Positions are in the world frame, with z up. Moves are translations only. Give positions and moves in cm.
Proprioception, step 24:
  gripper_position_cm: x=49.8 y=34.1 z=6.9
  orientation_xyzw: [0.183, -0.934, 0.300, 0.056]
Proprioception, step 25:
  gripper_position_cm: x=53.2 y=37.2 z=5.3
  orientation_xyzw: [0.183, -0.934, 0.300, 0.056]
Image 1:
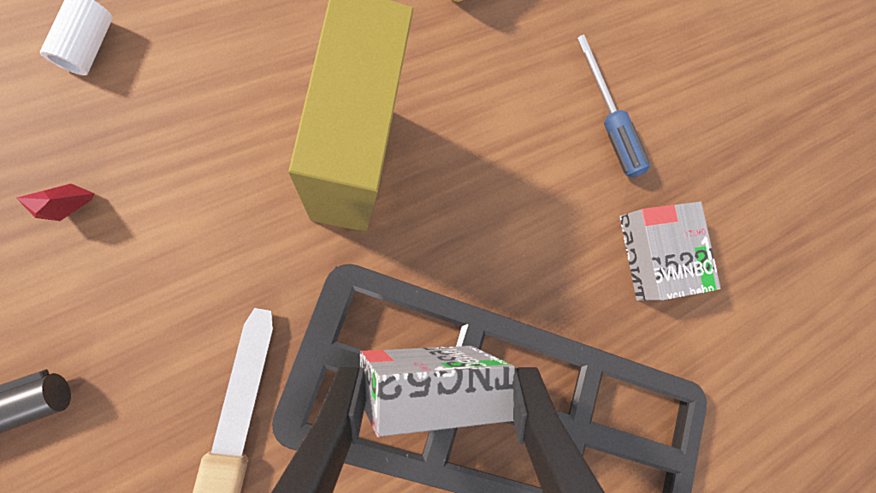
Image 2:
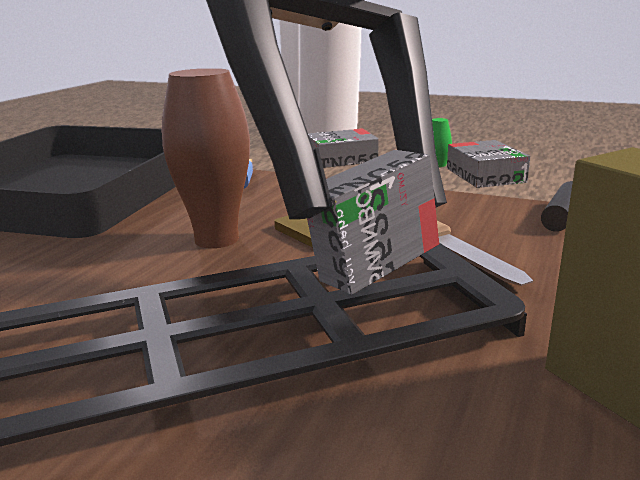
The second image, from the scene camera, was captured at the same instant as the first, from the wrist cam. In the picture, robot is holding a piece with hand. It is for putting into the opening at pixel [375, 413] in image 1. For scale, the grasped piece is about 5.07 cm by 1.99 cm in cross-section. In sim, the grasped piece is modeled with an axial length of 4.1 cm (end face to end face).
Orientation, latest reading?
[0.183, -0.934, 0.300, 0.056]

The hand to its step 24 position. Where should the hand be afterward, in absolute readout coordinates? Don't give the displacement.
x=49.8 y=34.1 z=6.9
